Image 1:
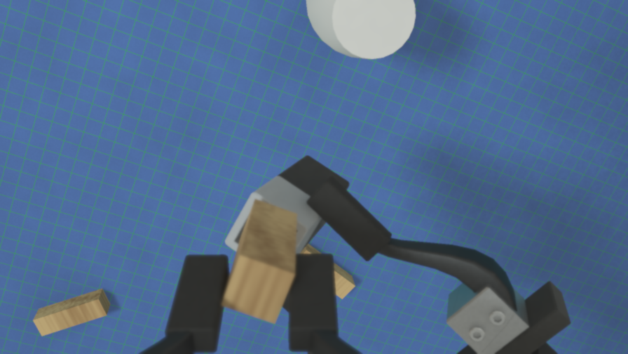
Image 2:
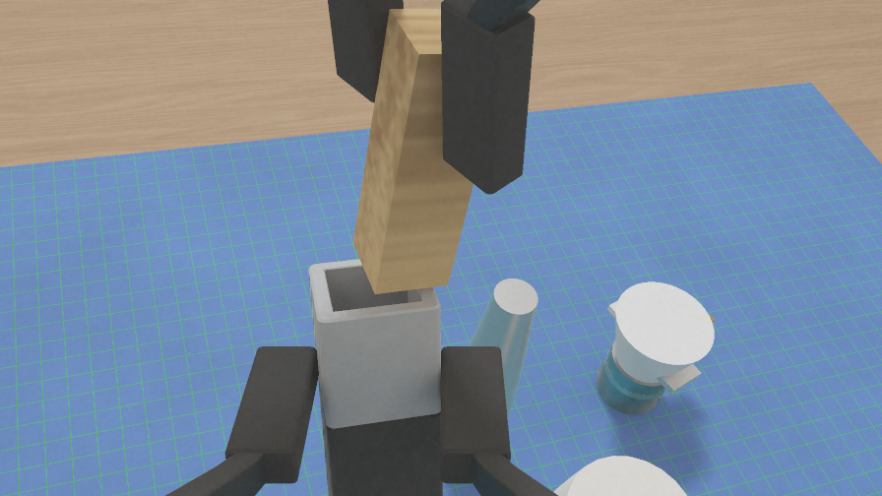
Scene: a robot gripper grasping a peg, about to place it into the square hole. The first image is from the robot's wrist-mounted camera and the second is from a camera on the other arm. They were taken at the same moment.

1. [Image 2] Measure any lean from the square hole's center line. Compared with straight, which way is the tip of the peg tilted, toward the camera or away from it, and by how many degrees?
Away from the camera, 14°
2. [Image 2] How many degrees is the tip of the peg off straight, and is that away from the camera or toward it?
14°, away from the camera
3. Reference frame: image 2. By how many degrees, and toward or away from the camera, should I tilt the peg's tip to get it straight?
14 degrees, toward the camera.
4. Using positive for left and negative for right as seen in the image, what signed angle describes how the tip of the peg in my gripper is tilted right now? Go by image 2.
10°
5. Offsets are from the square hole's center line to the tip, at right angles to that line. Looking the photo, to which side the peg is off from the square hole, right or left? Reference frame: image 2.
Right
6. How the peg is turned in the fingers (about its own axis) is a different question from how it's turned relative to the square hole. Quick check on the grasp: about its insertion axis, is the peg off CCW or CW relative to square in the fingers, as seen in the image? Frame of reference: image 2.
CW
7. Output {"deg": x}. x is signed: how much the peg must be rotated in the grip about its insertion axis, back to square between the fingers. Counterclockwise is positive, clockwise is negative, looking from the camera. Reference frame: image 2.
{"deg": 21}
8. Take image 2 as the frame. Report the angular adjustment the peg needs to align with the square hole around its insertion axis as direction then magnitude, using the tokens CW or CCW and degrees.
CW 9
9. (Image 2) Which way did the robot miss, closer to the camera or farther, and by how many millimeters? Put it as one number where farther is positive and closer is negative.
+1 mm
